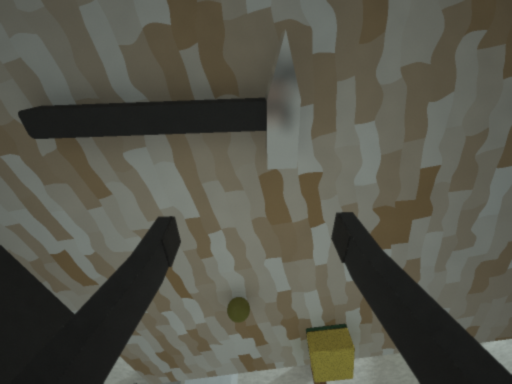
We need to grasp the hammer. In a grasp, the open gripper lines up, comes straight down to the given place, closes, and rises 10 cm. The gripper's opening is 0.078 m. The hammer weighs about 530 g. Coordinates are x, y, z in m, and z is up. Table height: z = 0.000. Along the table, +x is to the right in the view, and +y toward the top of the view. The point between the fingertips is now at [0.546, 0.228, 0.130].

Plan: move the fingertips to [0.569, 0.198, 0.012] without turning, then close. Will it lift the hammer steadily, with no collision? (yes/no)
no

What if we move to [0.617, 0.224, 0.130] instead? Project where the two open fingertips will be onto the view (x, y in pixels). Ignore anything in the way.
[317, 234] and [468, 231]

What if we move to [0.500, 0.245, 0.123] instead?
[81, 193] and [241, 189]
